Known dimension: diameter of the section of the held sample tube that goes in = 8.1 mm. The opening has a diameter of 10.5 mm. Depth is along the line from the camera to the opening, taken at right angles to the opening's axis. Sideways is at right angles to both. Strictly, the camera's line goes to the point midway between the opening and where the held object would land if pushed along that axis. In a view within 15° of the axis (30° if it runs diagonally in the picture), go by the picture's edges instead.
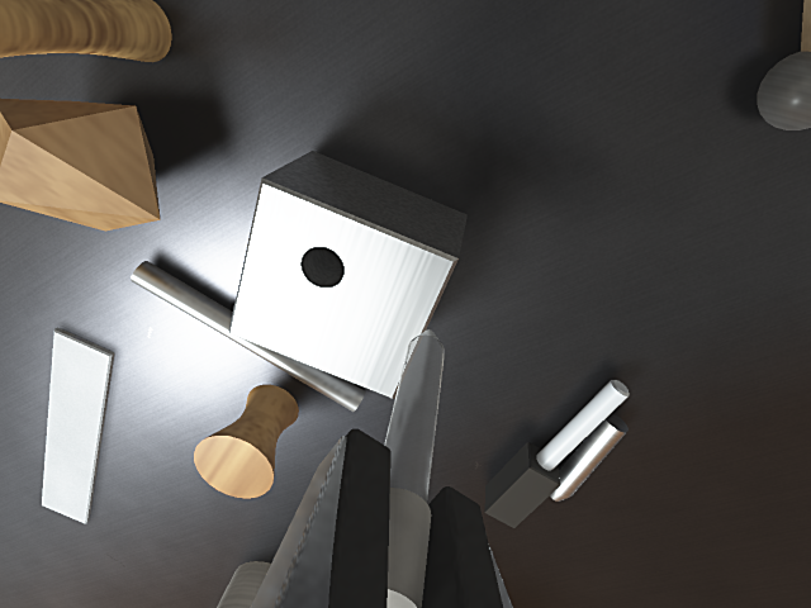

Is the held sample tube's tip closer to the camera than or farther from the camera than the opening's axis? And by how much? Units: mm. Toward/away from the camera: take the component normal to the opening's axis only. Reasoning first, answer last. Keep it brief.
Tip at (429, 333), opening at (322, 267)
Gap along the axis ≈ 2.9 mm
Pushed straight in, it lands at (430, 327)
Its miss has a component of 5.2 px farther from the camera
Scale that way ≈ 3.76 px/mm
Offset = 5.2 / 3.76 = 1.4 mm
=> farther, 1.4 mm
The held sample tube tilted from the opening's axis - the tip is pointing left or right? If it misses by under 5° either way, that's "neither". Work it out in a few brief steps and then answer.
Tip at (429, 333)
50 mm back along its center line: (395, 520)
If it were straight, that would be at (383, 513)
The difference has a component of 14.5 px right
At about 7.04 px/mm, that's 14.5 / 7.04 = 2.1 mm
Its tail end leans asin(2.1 / 50) = 2° that way, so its tip points left
=> neither
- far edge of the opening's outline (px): (315, 285)
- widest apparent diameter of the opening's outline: 47 px
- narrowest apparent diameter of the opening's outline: 39 px
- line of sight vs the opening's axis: 30°
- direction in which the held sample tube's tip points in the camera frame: [0.12, -0.47, 0.87]
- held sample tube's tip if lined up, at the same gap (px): (318, 272)
